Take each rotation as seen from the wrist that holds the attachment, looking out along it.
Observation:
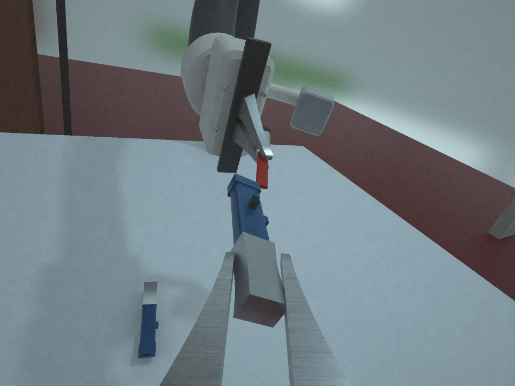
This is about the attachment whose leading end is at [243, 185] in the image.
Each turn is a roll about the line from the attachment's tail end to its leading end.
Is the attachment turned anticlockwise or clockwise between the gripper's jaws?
Clockwise

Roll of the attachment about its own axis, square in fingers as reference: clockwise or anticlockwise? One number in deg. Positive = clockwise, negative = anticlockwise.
+26

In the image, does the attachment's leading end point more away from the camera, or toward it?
Away
